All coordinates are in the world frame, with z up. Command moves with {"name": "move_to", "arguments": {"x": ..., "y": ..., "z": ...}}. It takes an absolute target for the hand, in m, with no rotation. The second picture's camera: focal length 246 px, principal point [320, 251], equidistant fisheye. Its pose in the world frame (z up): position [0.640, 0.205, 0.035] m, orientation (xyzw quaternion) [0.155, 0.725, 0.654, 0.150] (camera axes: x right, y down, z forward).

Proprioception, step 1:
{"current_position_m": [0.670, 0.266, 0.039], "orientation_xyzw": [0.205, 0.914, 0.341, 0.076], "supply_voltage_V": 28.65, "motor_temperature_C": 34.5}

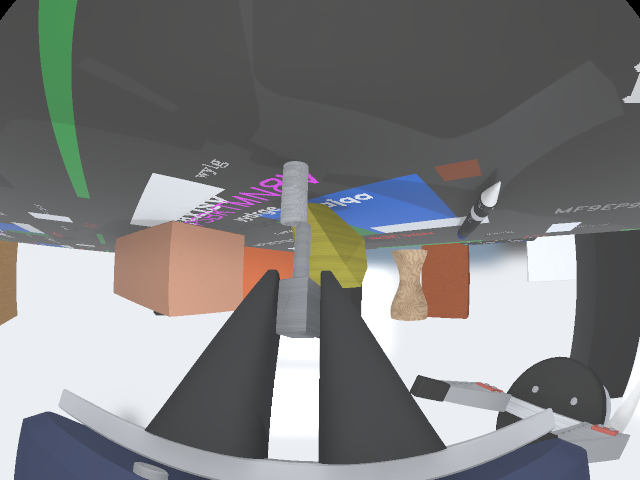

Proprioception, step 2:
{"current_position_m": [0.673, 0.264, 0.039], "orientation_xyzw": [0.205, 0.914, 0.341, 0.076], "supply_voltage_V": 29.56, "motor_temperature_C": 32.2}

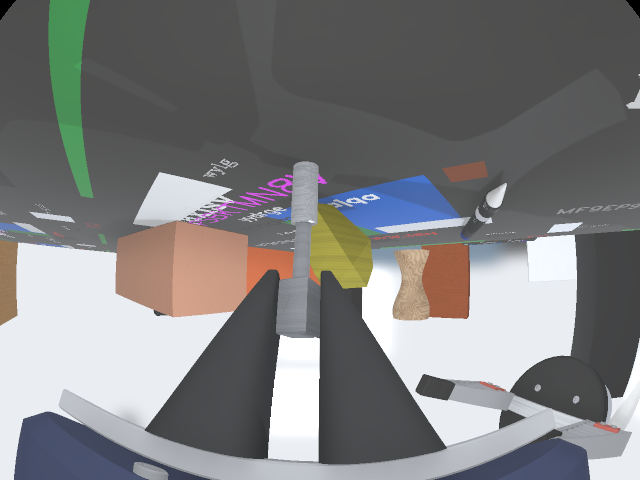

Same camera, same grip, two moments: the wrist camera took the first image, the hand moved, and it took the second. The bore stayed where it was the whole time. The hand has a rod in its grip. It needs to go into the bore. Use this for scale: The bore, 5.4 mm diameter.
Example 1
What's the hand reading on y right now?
0.264 m
